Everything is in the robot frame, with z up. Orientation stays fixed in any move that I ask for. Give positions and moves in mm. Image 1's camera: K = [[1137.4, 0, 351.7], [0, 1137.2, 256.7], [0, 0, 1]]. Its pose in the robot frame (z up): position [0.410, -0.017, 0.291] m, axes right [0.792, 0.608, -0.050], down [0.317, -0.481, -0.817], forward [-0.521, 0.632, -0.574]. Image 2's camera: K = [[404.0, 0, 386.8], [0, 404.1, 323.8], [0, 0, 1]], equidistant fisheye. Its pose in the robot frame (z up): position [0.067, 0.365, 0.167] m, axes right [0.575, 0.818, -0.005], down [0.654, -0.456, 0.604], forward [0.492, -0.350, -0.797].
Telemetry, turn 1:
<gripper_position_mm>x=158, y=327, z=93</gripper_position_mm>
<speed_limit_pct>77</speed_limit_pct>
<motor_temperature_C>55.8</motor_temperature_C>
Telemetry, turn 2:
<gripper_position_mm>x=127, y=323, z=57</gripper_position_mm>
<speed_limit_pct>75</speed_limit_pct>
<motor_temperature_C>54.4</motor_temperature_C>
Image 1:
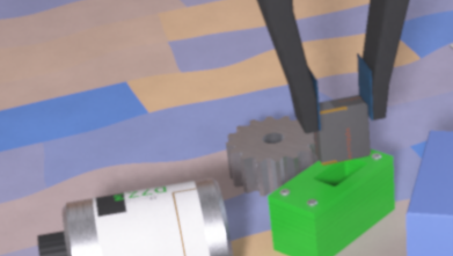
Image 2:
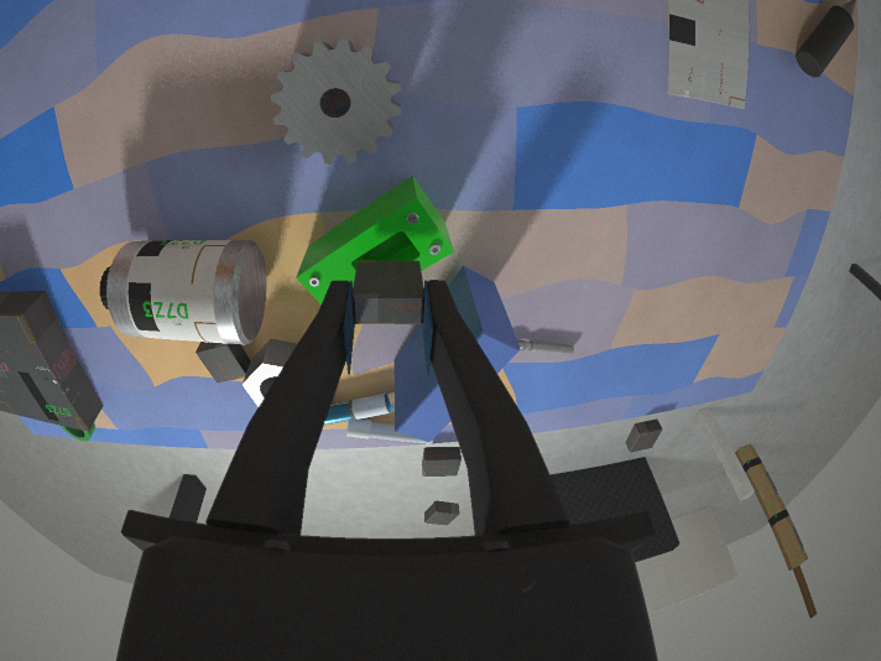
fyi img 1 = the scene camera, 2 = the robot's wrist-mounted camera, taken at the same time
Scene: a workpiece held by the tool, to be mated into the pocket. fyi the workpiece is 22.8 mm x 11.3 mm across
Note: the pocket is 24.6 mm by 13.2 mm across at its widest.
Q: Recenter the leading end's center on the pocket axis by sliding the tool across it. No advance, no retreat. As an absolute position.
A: x=125, y=323, z=57
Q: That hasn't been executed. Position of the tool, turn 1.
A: x=158, y=327, z=93
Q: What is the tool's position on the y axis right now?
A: 323 mm
